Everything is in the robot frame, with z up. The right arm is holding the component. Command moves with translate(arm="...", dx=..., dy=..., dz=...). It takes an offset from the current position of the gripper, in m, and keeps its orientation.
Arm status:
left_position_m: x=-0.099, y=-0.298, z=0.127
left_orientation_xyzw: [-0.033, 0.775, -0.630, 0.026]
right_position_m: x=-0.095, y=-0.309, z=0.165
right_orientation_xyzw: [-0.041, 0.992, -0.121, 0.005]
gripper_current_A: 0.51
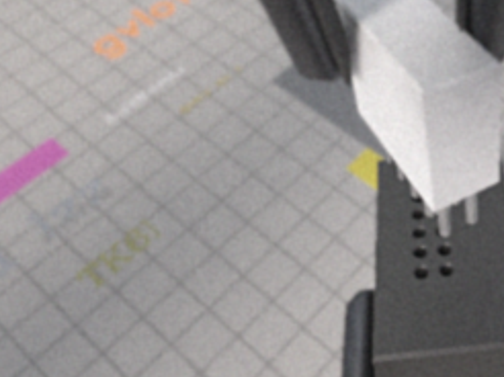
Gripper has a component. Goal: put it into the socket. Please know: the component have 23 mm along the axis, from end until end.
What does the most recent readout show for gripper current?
0.51 A
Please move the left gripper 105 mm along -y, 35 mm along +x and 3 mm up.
translate(arm="left", dx=0.035, dy=-0.105, dz=0.003)
